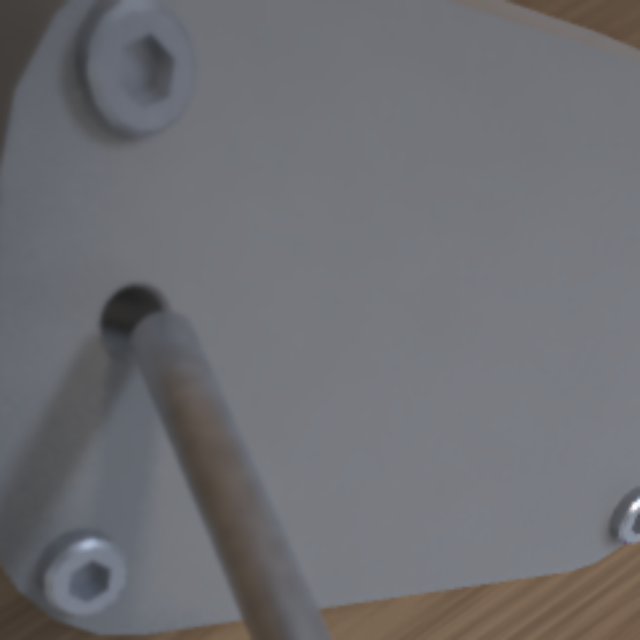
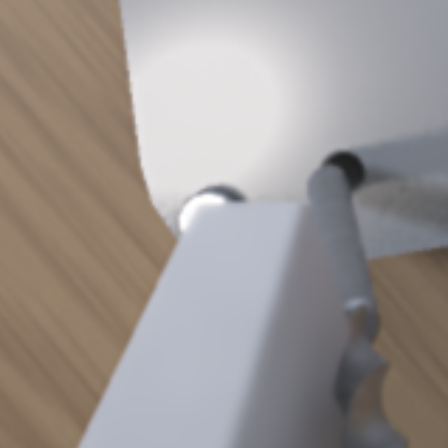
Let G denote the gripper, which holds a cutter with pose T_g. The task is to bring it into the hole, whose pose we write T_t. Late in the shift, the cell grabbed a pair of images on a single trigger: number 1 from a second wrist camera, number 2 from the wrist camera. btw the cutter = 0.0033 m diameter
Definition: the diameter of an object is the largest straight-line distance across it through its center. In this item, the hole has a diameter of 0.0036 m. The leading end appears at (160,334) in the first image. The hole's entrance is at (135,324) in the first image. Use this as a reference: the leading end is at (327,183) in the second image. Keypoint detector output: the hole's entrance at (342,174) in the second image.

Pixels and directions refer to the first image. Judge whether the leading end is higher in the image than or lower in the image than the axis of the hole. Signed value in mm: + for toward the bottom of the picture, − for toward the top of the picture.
-0.5
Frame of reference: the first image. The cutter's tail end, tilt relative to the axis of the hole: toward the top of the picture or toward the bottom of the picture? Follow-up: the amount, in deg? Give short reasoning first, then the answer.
Leading end at (160,334)
10 mm back along its center line: (227,489)
If it were straight, that would be at (268,428)
The difference has a component of 73.8 px toward the bottom of the picture
At about 22.04 px/mm, that's 73.8 / 22.04 = 3.3 mm
Its tail end leans asin(3.3 / 10) = 19° that way, so its leading end points toward the top of the picture
Final answer: 19 degrees down
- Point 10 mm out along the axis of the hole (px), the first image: (237,414)
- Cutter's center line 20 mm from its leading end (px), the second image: (344,281)
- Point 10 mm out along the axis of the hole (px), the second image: (304,210)
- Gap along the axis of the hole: 2.6 mm
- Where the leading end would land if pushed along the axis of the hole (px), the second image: (336,175)
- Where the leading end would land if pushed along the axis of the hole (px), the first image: (136,312)
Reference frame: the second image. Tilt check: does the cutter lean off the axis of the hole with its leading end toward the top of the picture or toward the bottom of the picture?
Up
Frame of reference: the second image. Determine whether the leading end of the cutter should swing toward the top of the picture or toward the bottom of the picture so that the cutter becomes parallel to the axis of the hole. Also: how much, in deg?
3 degrees down
